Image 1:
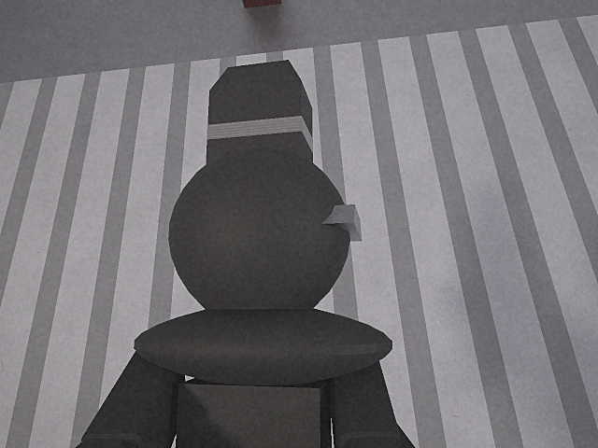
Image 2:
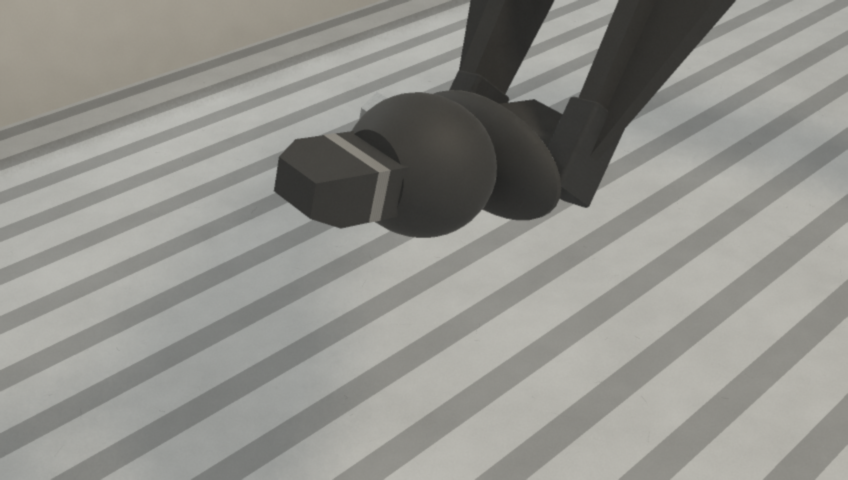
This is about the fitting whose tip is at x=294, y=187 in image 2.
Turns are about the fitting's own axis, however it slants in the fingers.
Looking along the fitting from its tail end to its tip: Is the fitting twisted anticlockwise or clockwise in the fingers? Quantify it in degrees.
12° anticlockwise

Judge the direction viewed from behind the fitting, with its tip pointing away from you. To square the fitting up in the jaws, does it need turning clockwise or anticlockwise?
Clockwise

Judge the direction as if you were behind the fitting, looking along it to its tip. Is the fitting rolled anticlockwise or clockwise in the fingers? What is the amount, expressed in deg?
12° anticlockwise

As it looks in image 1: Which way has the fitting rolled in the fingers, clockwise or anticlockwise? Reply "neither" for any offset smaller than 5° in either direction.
Anticlockwise
